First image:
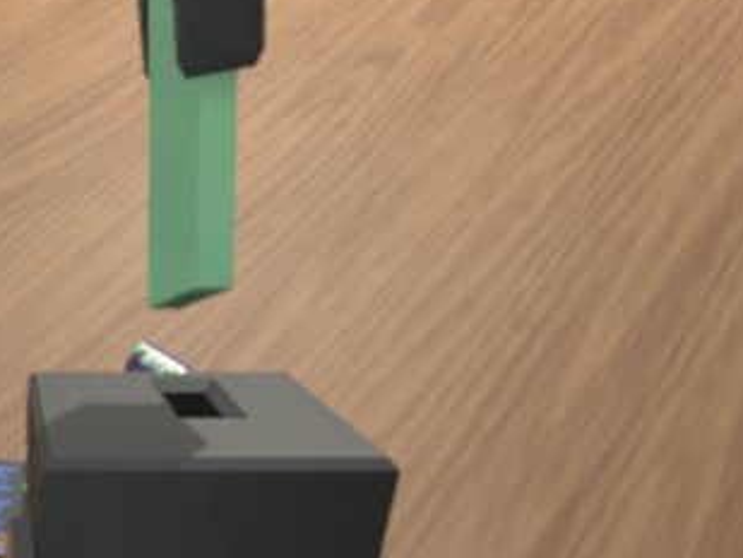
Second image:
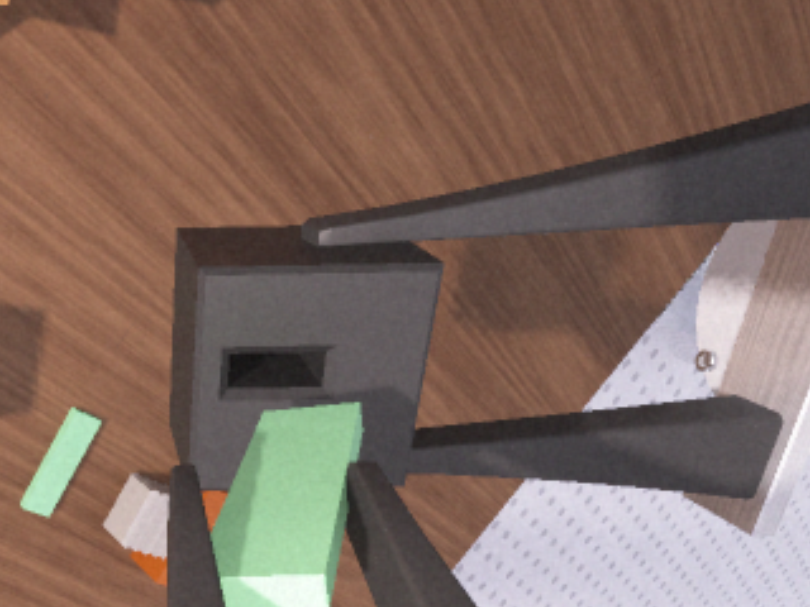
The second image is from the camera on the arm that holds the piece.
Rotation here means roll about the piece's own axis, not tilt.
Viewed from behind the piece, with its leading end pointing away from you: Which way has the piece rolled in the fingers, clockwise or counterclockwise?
Counterclockwise

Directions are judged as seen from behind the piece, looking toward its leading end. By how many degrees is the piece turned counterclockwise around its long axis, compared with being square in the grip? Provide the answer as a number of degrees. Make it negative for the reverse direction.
13

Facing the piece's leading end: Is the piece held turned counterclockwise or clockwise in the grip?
Clockwise
